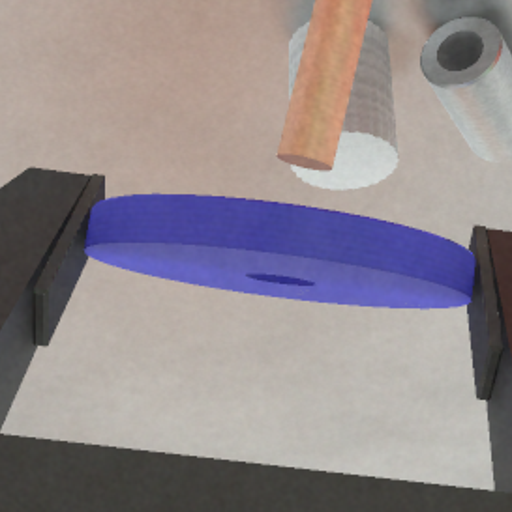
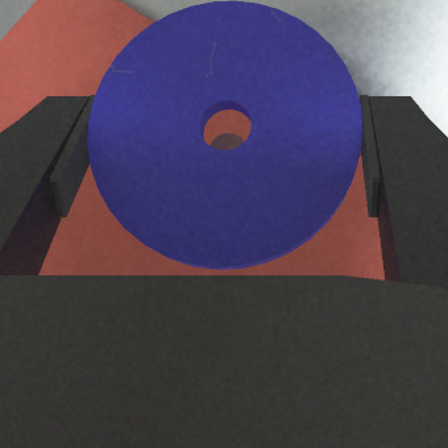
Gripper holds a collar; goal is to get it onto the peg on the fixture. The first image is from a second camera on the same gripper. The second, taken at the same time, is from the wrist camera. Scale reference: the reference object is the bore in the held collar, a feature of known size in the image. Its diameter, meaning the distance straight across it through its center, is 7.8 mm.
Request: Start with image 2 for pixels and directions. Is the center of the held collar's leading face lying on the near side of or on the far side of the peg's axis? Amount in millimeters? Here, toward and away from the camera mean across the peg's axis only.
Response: 1 mm to the far side
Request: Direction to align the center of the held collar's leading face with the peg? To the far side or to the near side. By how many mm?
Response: 1 mm to the near side
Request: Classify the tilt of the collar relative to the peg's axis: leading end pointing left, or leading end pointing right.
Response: Right
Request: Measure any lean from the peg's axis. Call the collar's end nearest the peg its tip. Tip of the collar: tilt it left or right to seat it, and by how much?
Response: Left by 6°
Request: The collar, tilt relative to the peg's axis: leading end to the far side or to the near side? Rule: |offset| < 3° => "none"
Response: none
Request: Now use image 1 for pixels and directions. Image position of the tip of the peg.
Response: (304, 162)
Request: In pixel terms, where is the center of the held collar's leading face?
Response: (286, 237)
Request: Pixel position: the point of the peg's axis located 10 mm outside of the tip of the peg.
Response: (283, 249)
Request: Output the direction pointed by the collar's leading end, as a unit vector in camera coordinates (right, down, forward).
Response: [0.12, -0.96, 0.24]
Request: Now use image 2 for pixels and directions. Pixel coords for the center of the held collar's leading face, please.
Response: (228, 133)
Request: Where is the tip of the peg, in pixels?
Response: (228, 151)
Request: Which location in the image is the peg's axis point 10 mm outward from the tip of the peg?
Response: (228, 134)
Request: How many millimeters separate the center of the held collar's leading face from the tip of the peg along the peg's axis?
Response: 9 mm
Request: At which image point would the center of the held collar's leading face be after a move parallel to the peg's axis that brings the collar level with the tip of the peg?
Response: (228, 147)
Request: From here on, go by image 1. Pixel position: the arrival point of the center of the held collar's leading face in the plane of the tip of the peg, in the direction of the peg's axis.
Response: (304, 163)
